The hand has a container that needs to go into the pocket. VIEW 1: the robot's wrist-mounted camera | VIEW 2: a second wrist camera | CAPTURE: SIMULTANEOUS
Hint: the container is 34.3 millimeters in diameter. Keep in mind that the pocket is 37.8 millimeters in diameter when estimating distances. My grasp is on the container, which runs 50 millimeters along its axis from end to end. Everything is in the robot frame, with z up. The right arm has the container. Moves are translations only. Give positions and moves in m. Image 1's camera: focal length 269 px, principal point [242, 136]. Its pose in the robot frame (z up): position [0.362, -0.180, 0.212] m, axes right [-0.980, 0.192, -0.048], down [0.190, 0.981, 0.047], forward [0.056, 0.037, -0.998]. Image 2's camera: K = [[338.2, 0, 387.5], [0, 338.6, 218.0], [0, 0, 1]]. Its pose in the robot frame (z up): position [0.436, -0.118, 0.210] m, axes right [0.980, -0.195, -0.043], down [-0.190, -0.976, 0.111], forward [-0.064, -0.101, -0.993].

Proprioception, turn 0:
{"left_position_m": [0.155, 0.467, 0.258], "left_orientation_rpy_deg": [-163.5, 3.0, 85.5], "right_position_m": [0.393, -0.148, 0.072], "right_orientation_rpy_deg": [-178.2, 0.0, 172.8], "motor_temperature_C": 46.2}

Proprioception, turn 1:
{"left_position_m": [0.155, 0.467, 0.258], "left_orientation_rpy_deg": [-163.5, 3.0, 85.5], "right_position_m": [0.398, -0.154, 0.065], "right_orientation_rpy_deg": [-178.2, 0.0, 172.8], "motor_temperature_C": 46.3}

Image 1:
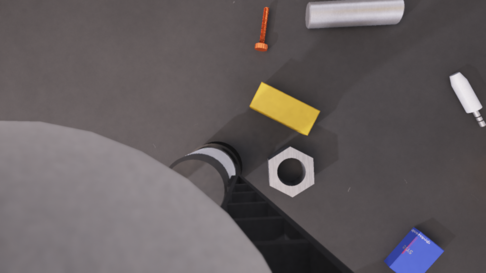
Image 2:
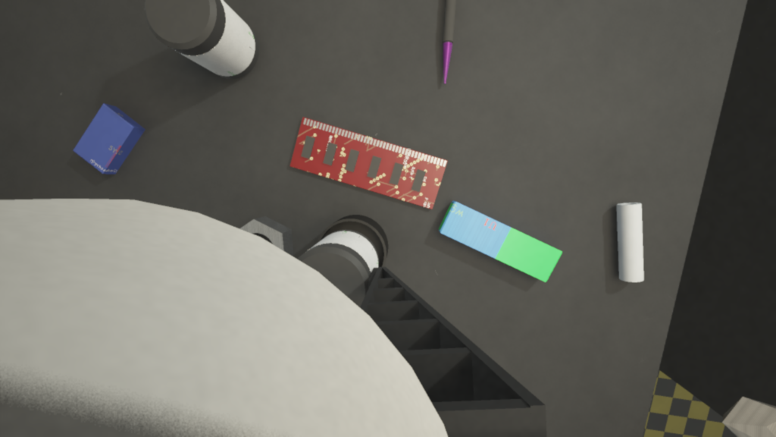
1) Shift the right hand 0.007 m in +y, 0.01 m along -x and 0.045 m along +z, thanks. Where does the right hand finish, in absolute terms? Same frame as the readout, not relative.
[0.388, -0.147, 0.110]
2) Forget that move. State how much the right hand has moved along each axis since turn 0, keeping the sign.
[0.005, -0.006, -0.007]
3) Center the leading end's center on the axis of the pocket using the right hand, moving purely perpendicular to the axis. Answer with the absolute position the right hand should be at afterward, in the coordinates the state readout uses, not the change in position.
[0.399, -0.153, 0.065]
